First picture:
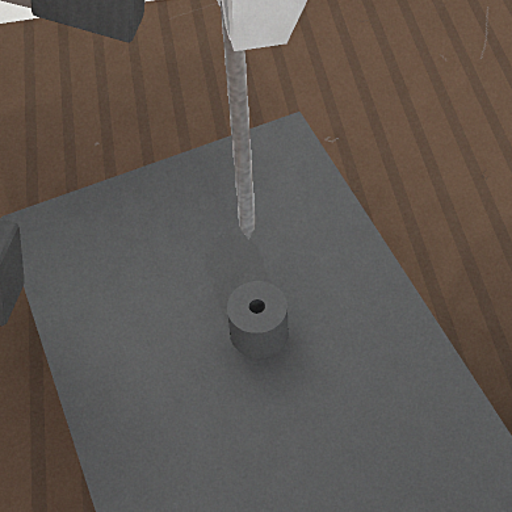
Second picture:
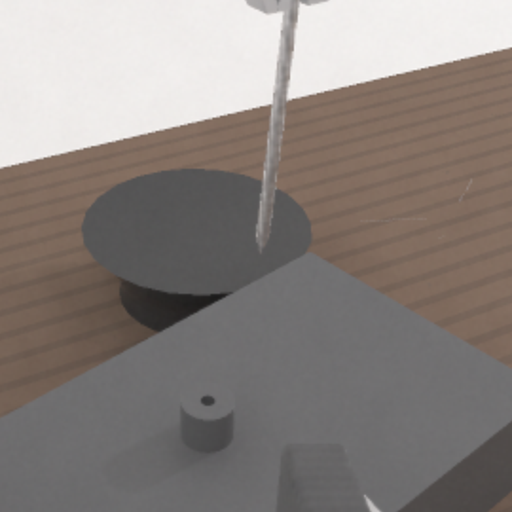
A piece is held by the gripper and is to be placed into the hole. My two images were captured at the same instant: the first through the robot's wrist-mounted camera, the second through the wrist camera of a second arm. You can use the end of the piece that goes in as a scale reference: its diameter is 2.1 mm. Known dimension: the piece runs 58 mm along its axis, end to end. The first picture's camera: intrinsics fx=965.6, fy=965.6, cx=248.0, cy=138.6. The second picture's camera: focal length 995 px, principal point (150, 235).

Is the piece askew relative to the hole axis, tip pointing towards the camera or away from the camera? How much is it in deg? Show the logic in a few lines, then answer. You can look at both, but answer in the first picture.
If it were straight, the piece would be seen about 36° from end-on
It's seen about 32° from end-on
Its rear end leans 36 - 32 = 4° towards the camera, so its tip points away from the camera
=> 4° away
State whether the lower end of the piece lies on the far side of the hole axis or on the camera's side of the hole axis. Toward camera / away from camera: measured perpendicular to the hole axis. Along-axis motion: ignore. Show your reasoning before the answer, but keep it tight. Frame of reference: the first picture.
The first picture: tip at (248, 238), hole at (257, 306)
The second picture: tip at (260, 252), hole at (207, 400)
Let g be the gap along the axis, d the offset away from the first picture's camera, and s the offset to the right in the first picture
s ≈ -0.3 mm
In the first picture it looks 8.7 mm out along the axis: 0.53 g + 0.85 d = 8.7
In the second picture it looks 23.7 mm out along the axis: 0.73 g - 0.29 d + 0.62 s = 23.7
Solving: g = 29.5 mm, d = -8.1 mm
=> camera's side
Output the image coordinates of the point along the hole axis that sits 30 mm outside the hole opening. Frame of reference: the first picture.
(246, 186)
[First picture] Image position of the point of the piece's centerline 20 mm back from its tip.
(241, 143)
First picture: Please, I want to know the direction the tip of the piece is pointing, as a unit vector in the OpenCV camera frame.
[0.04, 0.62, 0.78]
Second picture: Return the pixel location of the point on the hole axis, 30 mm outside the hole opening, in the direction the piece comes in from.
(212, 259)
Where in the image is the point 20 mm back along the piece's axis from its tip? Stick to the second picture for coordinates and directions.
(274, 140)
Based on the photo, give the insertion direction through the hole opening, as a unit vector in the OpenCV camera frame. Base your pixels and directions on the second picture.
[0.01, 0.83, 0.55]
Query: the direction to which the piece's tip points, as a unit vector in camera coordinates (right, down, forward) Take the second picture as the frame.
[-0.05, 0.85, 0.52]
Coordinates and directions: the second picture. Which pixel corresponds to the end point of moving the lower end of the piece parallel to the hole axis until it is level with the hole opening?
(251, 390)
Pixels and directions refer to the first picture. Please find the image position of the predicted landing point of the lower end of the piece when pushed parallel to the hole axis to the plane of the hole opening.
(259, 353)
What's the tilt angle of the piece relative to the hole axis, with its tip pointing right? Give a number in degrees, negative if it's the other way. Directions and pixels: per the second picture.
-3
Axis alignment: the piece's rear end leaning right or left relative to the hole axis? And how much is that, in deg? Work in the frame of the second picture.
3° right
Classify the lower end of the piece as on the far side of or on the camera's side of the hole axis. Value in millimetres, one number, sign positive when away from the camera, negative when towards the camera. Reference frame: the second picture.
3.4
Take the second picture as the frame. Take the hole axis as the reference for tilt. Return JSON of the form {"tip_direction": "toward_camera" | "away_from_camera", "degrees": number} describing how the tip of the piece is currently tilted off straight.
{"tip_direction": "toward_camera", "degrees": 2}
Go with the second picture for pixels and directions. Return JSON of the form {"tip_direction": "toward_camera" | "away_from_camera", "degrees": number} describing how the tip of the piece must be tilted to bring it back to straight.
{"tip_direction": "away_from_camera", "degrees": 2}
